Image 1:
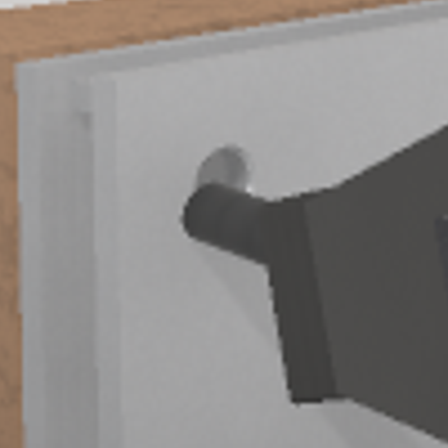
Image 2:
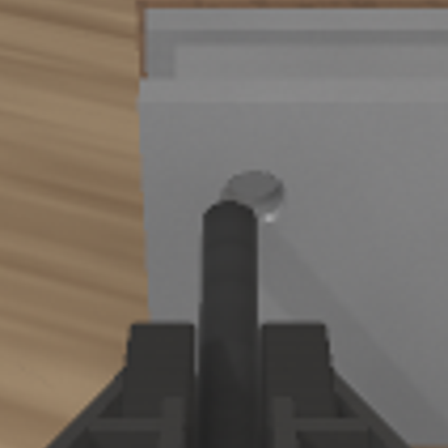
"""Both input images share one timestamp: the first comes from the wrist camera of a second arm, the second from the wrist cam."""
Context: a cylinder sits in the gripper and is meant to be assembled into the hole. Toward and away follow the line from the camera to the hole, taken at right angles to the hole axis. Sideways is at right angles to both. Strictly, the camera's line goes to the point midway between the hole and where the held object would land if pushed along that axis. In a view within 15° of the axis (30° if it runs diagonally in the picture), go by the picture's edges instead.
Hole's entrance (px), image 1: (225, 182)
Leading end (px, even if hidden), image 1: (204, 210)
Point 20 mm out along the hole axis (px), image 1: (346, 208)
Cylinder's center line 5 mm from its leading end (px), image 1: (233, 220)
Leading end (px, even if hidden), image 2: (229, 217)
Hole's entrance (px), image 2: (254, 198)
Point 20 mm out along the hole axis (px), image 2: (257, 326)
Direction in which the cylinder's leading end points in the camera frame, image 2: [0.01, -0.69, 0.72]
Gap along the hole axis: 0 mm
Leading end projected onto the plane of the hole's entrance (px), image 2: (229, 215)
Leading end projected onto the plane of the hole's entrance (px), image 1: (203, 209)
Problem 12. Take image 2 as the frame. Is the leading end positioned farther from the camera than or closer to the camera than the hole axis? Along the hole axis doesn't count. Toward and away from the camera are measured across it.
Farther
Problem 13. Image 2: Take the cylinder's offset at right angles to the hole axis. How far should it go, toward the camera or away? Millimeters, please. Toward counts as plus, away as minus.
+2 mm
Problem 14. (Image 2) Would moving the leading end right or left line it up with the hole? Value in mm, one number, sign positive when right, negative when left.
3
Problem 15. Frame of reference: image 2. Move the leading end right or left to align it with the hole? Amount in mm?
Right, 3 mm
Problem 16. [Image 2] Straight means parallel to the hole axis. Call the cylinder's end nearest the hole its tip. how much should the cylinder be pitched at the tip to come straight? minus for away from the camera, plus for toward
-4°
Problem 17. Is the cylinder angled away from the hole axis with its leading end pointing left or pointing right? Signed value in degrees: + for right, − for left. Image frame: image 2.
0
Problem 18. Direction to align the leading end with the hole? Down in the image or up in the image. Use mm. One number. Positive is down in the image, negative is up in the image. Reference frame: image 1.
-3
